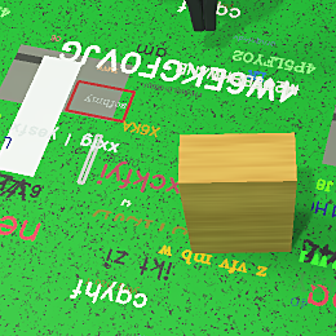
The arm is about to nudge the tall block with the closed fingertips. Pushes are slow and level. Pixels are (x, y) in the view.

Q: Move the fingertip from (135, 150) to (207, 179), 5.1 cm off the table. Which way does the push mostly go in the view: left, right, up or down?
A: right

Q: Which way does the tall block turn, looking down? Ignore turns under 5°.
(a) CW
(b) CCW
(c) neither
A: c
